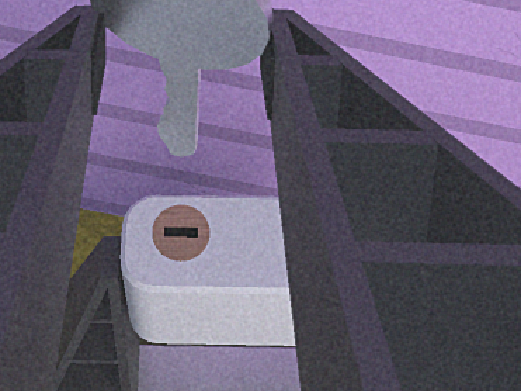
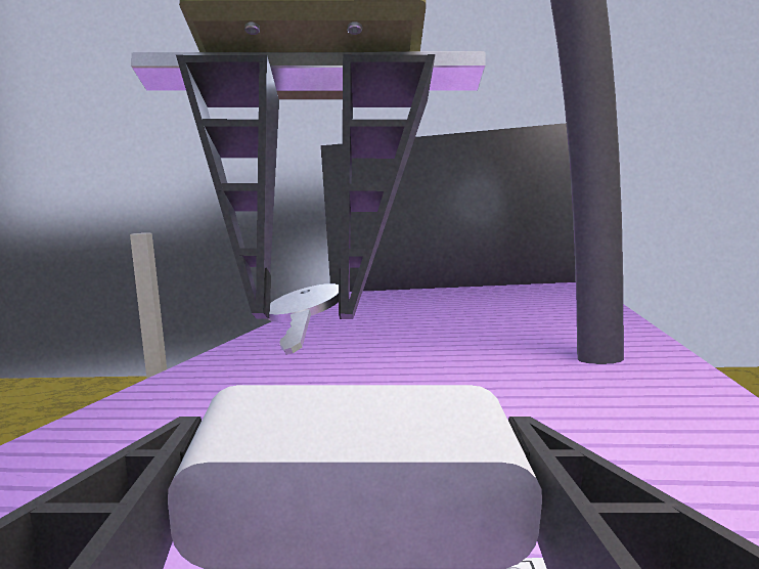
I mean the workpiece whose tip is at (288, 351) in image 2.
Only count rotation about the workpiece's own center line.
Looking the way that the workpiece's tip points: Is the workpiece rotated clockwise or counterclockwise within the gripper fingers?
clockwise
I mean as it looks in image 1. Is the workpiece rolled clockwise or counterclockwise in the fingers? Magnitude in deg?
15° clockwise
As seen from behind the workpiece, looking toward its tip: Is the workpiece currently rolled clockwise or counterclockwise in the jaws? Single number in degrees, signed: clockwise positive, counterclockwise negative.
15
